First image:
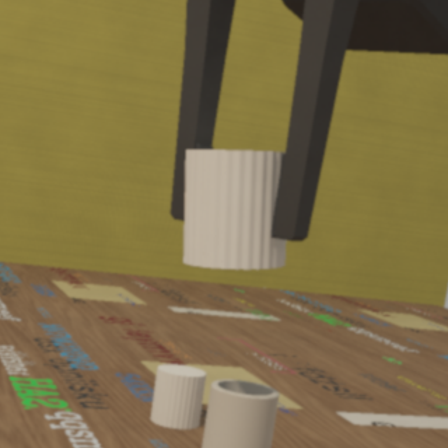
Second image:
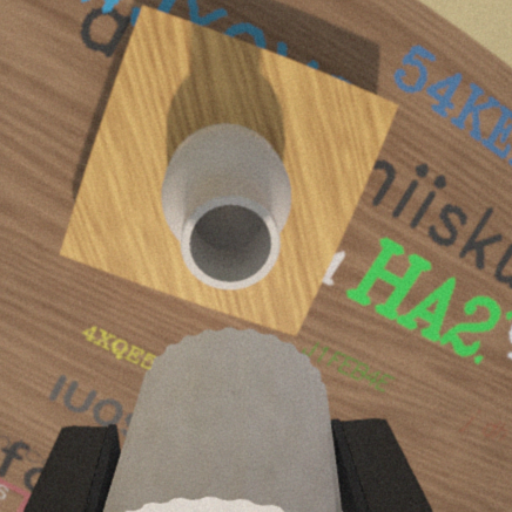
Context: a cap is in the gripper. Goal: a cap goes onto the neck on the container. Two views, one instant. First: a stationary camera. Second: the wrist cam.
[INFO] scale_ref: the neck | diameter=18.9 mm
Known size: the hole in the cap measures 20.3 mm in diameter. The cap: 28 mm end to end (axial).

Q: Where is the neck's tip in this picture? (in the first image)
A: (245, 387)
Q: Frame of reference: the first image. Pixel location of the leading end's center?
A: (234, 263)
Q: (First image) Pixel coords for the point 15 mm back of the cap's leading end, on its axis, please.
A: (236, 204)
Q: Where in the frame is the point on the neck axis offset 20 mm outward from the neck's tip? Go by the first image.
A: (256, 316)
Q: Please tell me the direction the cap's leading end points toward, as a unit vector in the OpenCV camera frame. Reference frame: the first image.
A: [-0.02, 0.98, 0.19]
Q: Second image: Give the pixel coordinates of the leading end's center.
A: (233, 404)
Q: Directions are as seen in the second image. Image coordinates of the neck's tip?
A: (230, 244)
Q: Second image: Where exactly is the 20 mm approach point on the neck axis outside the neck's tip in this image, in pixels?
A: (234, 286)
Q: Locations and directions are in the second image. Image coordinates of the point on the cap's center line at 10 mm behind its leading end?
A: (229, 454)
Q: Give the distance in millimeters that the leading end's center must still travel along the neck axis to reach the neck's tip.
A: 34.2 mm
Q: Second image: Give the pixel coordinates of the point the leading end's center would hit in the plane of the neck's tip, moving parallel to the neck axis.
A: (228, 303)
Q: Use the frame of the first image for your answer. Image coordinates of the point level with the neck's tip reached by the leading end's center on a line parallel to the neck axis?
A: (215, 391)
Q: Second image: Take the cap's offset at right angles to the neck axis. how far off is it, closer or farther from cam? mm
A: farther, 12.1 mm
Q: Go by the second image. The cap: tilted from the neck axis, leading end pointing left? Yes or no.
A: No
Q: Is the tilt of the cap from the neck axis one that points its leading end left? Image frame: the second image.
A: No
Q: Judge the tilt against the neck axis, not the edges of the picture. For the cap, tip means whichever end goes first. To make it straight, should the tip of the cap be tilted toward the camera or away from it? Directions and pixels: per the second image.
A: The tip should be tilted 5° away from the camera.
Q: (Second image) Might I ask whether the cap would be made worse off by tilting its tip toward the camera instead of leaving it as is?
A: Yes
